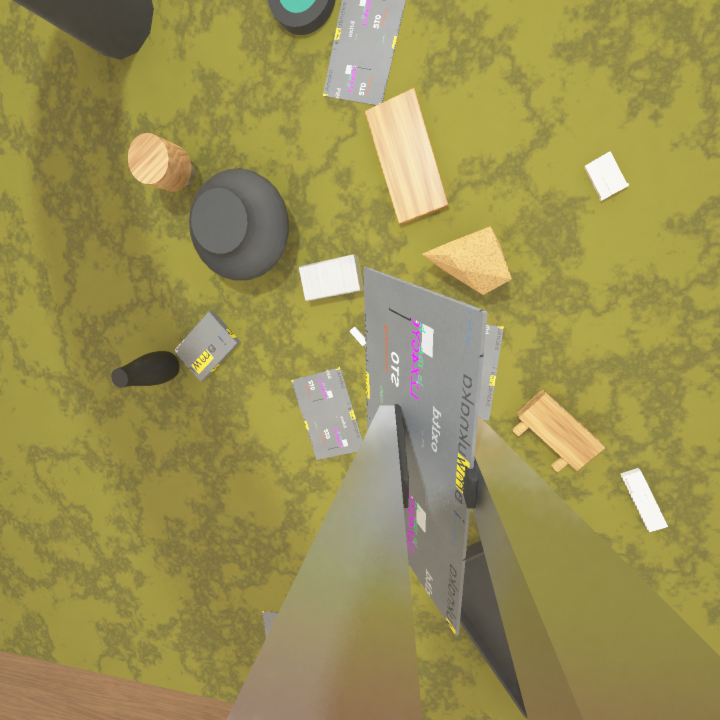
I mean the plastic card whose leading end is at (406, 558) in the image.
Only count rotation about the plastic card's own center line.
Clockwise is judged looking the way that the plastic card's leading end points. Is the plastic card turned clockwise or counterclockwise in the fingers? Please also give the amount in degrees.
25 deg counterclockwise
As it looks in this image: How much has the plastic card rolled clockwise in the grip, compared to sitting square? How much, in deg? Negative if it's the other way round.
-25
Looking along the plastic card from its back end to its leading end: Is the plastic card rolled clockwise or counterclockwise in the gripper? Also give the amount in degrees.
25 deg counterclockwise
